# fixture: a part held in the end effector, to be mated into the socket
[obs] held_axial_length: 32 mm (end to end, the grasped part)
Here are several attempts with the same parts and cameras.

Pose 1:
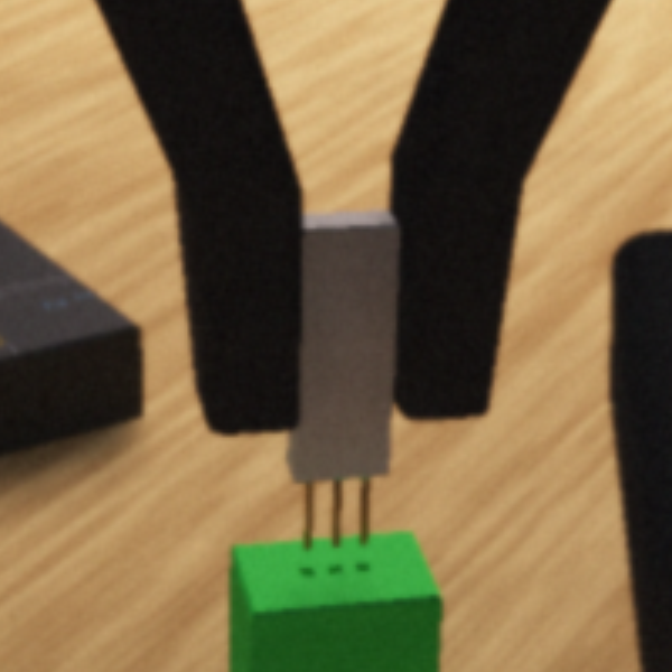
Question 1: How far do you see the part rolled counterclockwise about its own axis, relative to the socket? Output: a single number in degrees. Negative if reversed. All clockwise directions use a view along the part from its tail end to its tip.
0
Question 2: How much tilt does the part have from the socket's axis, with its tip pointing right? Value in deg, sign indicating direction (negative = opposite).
0
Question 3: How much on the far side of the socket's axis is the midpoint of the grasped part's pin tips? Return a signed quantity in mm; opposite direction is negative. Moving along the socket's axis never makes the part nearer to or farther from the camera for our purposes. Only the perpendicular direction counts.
0.0
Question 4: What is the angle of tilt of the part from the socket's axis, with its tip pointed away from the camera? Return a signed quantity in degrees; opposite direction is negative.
0
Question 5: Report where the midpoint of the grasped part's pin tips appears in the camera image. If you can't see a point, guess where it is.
[335, 545]
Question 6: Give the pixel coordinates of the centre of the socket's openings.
[335, 569]
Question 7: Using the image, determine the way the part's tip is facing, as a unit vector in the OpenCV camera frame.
[-0.05, 0.90, 0.44]

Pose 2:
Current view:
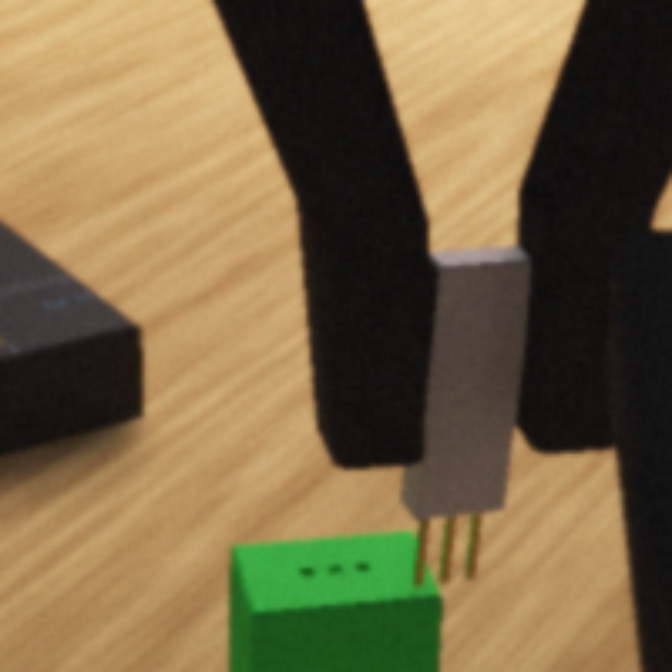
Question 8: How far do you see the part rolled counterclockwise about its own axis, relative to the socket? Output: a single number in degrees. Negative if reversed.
9
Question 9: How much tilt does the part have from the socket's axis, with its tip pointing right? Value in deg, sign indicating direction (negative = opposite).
-3
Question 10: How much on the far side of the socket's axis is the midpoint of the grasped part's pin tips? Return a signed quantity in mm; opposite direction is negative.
-1.8
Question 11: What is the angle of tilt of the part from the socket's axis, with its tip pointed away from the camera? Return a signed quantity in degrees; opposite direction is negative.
-1
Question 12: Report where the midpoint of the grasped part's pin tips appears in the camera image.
[443, 581]
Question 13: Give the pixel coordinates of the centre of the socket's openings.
[335, 569]
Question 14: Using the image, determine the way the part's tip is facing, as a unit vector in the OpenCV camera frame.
[-0.10, 0.90, 0.42]

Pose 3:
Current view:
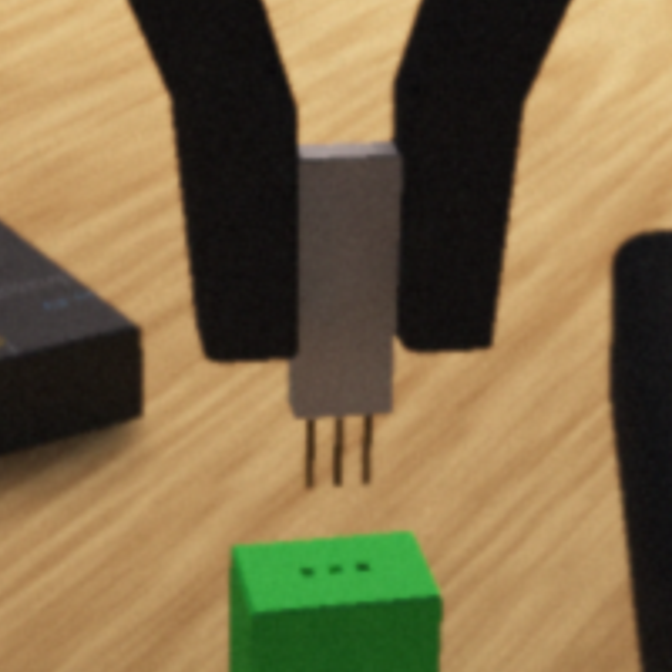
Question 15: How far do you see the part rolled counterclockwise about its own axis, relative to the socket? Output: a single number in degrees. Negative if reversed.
0
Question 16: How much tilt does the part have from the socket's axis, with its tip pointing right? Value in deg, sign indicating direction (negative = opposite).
0
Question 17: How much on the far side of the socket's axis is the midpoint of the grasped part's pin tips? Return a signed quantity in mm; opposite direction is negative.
0.1
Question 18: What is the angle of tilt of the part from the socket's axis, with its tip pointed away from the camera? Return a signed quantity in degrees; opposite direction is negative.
0
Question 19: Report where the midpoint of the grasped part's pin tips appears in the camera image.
[337, 485]
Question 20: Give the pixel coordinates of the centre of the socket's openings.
[335, 569]
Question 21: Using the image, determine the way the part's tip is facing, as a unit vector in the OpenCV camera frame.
[-0.05, 0.90, 0.44]

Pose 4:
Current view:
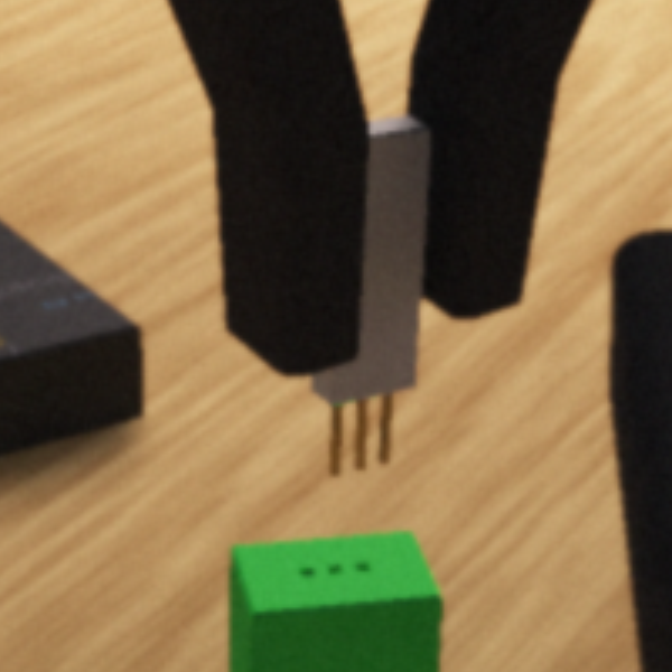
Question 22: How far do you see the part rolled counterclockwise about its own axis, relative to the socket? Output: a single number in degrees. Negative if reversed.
19
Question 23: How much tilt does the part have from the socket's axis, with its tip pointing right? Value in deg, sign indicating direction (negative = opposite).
-1
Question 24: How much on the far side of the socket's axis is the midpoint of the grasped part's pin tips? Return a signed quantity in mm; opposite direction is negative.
0.1
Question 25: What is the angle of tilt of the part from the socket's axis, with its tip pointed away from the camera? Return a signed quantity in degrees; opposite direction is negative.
-2
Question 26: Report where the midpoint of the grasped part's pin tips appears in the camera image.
[359, 468]
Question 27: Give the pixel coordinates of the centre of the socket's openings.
[335, 569]
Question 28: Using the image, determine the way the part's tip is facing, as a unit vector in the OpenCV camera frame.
[-0.06, 0.91, 0.41]

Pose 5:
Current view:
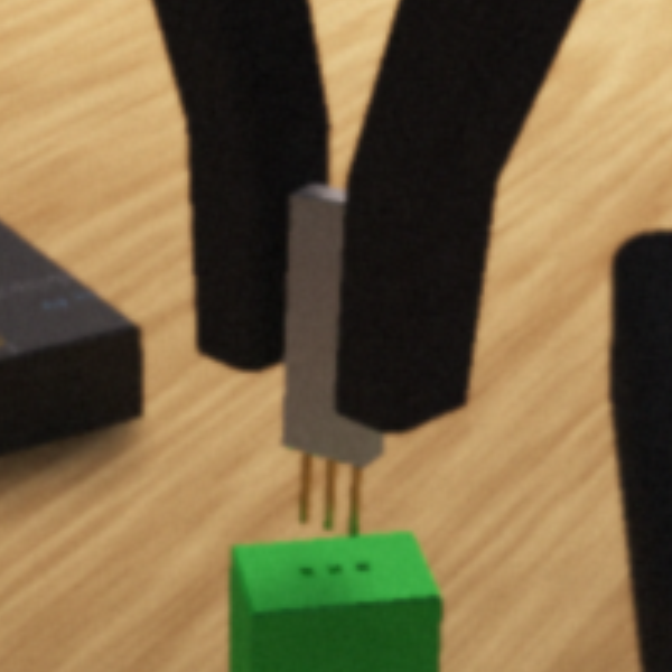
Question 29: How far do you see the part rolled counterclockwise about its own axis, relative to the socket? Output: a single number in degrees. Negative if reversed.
-40
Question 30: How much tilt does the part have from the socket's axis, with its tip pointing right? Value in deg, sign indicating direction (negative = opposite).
-1
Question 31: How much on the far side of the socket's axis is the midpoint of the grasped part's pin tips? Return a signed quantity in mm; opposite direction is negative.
3.6
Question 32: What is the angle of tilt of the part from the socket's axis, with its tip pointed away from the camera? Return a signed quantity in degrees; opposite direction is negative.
-5
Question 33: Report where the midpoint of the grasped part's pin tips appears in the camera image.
[328, 529]
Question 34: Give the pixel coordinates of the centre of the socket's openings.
[335, 569]
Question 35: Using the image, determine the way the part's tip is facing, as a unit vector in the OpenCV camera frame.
[-0.07, 0.93, 0.36]

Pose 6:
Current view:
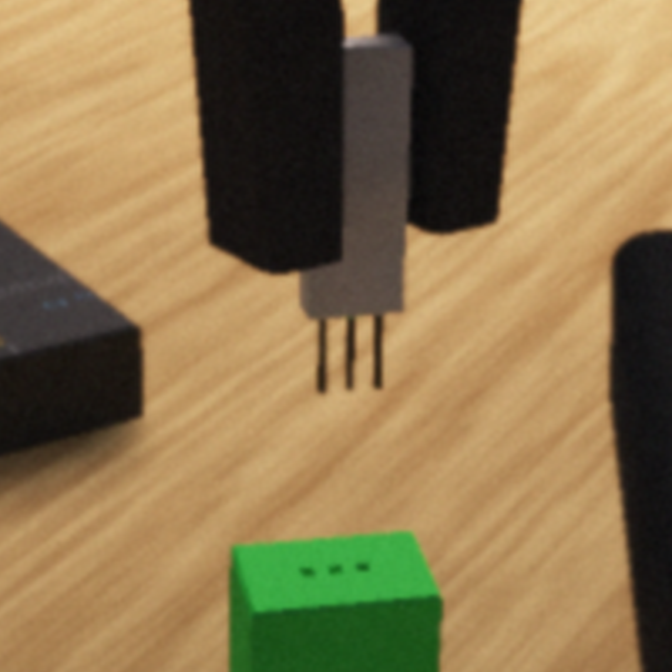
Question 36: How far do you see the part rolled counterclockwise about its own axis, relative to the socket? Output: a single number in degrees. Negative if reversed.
3
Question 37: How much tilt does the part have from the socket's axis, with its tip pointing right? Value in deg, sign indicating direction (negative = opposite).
1
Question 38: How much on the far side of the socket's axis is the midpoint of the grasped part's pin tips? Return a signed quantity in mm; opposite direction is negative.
3.8
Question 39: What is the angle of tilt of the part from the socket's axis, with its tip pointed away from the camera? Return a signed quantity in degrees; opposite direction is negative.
-3
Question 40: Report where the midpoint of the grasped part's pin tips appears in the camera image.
[349, 390]
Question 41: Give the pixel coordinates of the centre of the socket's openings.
[335, 569]
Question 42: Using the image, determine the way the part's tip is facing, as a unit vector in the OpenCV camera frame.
[-0.04, 0.92, 0.39]

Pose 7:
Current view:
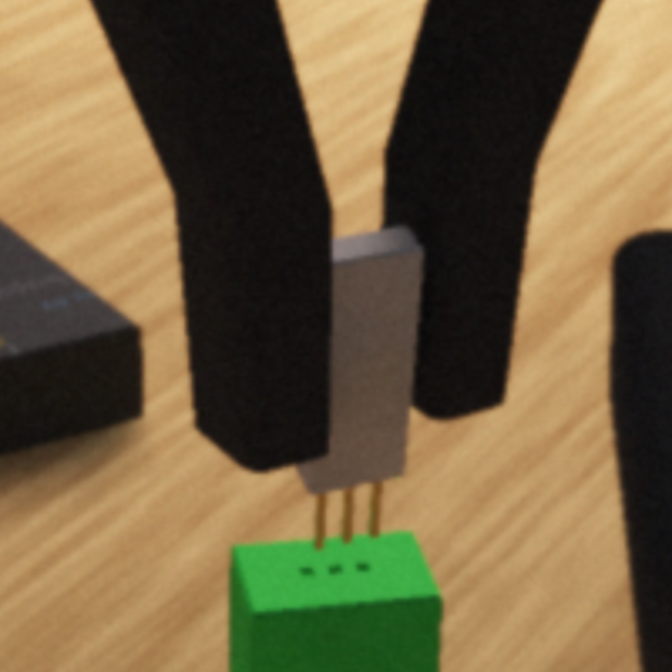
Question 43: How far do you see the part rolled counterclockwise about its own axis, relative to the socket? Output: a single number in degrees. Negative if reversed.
9
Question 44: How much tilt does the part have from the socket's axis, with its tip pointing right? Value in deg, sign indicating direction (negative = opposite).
-1
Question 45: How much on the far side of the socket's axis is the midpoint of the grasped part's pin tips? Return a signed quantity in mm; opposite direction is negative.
-4.4
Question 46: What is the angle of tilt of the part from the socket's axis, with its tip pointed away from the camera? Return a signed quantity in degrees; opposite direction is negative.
12
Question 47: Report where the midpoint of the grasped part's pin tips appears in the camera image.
[346, 541]
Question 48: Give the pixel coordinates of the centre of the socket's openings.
[335, 569]
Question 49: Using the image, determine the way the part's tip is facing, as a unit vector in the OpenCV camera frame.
[-0.08, 0.79, 0.61]

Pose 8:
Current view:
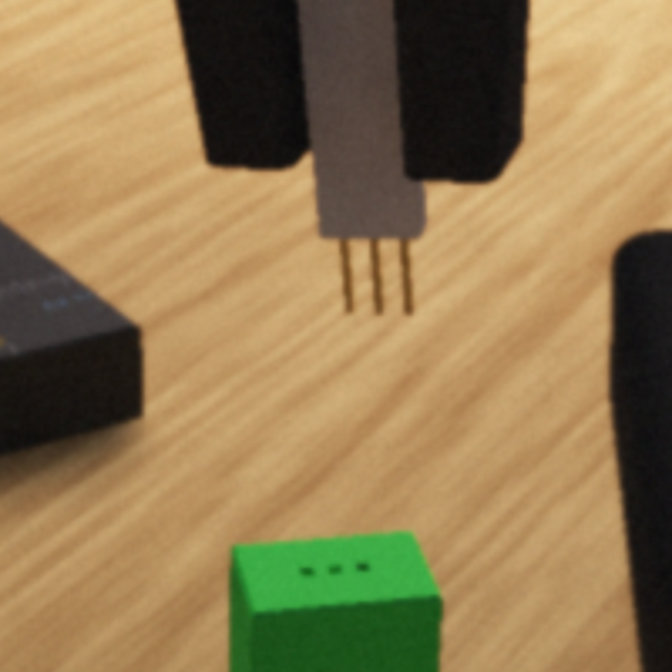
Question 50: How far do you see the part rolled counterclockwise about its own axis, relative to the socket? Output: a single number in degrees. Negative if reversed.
-22
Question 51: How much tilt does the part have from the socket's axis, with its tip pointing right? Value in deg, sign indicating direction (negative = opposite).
6
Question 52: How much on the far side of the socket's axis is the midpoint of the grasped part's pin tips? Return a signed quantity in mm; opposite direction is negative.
-1.4
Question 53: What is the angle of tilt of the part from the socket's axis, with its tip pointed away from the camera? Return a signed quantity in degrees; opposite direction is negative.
2
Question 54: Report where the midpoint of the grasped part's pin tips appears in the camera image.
[379, 313]
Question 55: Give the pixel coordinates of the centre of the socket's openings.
[335, 569]
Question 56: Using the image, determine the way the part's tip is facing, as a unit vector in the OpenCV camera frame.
[0.05, 0.88, 0.47]
